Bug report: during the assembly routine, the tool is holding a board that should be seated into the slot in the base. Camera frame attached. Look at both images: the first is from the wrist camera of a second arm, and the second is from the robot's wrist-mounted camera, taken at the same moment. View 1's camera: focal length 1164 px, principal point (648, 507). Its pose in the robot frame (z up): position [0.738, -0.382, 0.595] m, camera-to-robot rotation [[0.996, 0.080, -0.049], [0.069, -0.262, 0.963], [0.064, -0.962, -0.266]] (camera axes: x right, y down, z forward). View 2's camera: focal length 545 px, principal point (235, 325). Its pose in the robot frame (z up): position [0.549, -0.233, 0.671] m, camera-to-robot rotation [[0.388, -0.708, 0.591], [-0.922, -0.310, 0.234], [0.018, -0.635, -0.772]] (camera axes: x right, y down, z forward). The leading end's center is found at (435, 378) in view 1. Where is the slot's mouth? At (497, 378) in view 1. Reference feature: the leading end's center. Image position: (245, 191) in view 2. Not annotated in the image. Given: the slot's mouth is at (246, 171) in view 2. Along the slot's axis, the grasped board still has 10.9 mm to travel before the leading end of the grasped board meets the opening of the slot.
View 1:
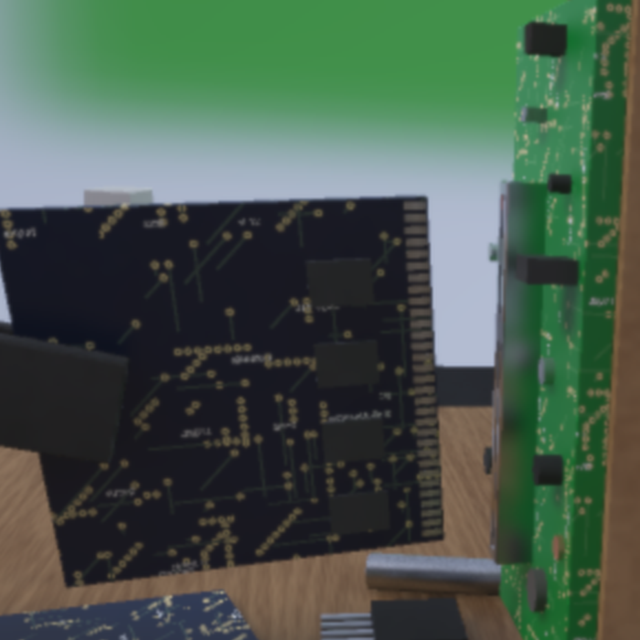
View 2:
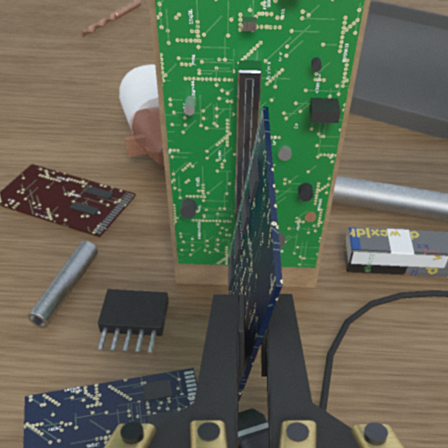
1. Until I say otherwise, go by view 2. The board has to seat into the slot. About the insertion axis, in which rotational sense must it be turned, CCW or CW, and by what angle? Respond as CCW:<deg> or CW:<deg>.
CCW:8
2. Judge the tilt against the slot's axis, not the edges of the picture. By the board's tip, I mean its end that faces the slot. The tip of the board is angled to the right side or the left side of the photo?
It is angled to the left side.
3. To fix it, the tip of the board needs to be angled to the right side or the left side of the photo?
It needs to be angled to the right side.
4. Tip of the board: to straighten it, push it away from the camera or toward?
Away
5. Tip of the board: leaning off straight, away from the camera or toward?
Toward
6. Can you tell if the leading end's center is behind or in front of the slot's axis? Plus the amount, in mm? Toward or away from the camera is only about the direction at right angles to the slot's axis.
behind, 0.1 mm
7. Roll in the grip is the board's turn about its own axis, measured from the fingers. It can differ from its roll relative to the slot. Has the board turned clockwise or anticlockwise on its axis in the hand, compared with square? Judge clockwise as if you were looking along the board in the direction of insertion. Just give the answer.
clockwise
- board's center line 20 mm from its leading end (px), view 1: (319, 387)
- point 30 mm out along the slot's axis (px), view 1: (324, 376)
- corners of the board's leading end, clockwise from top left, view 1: (426, 201), (428, 203), (444, 535), (442, 531)
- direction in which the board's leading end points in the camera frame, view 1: [0.94, -0.12, 0.32]
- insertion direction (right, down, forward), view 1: [0.95, -0.02, 0.30]
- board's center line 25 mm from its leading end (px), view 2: (247, 247)
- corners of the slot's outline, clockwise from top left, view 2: (246, 82), (252, 82), (245, 239), (240, 239)
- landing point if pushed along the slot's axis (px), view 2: (246, 171)
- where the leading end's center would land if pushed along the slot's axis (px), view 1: (497, 379)
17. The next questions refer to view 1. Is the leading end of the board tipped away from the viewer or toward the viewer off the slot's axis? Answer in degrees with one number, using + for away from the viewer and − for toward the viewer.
2
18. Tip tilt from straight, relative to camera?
2° away from the camera.
